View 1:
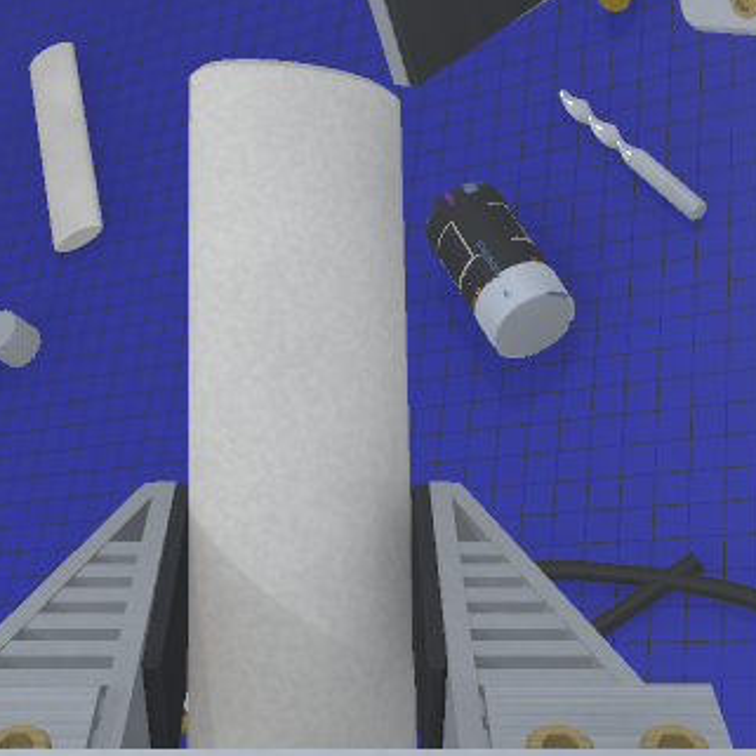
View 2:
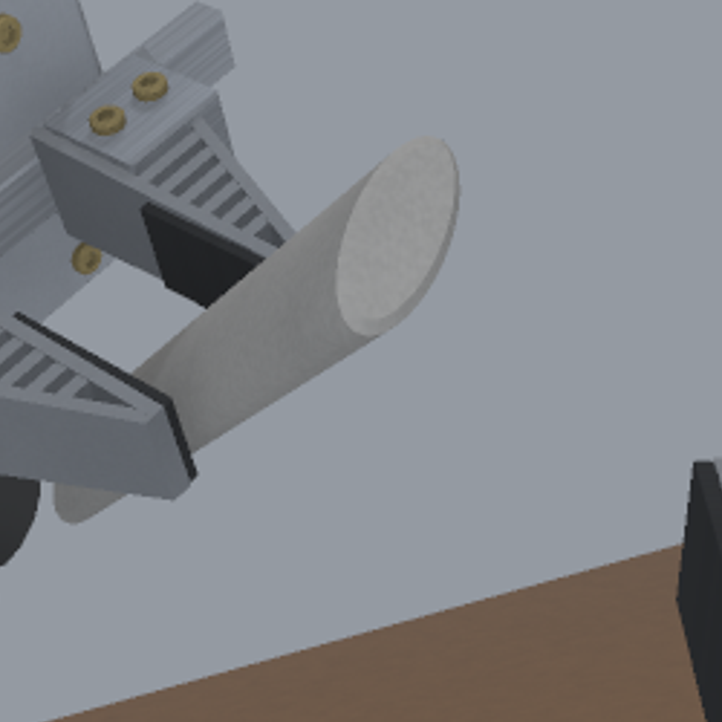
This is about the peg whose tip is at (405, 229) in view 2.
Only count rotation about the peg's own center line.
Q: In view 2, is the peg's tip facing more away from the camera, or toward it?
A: Toward
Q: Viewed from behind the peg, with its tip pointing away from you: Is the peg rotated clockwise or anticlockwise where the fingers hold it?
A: Clockwise
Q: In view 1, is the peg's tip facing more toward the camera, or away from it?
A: Away
